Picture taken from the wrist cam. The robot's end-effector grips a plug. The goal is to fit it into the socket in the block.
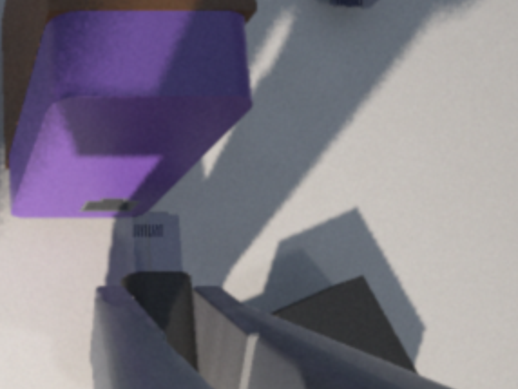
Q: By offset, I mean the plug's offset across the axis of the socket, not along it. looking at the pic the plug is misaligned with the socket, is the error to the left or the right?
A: to the right

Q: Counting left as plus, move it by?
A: 10 mm
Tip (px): (151, 218)
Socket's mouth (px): (108, 206)
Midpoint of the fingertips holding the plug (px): (153, 325)
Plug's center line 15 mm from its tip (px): (154, 276)
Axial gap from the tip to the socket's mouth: 4 mm
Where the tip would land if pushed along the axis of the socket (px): (150, 202)
